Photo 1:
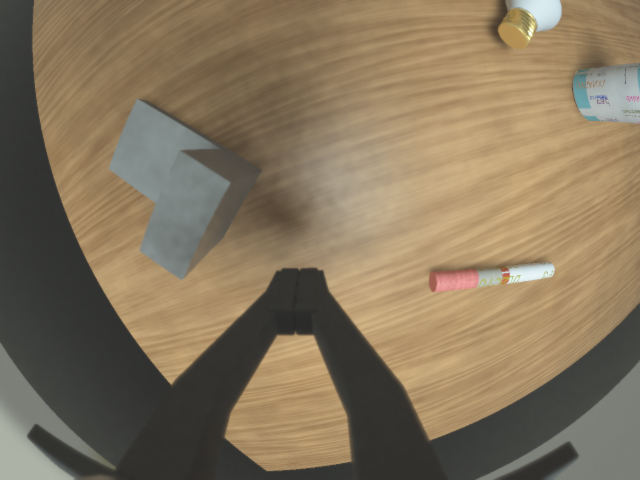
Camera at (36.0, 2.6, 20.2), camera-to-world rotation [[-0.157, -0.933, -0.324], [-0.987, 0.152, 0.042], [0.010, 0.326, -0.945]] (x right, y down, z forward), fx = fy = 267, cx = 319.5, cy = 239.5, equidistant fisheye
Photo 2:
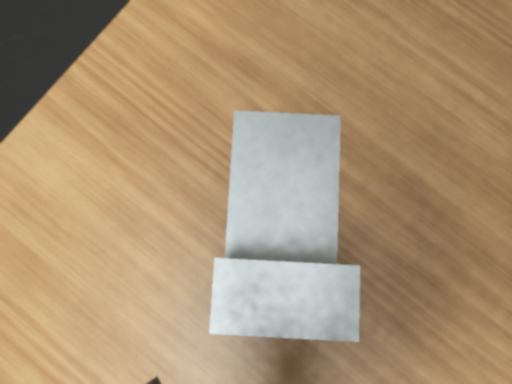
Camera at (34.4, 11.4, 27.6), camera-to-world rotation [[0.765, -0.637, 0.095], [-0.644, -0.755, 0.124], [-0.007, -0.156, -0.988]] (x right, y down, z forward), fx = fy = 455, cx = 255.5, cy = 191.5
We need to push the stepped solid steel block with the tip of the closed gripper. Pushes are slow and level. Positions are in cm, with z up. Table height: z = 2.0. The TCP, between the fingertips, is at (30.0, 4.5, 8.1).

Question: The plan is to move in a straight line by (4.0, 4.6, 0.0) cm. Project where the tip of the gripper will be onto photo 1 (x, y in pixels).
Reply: (195, 218)

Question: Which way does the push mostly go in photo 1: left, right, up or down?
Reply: left

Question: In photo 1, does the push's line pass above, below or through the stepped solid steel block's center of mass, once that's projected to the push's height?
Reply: Through it

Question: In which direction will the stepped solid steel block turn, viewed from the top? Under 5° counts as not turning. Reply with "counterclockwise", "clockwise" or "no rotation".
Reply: no rotation

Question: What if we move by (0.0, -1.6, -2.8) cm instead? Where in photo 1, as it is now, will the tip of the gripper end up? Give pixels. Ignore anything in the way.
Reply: (328, 253)

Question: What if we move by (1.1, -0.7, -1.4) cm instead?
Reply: (310, 247)
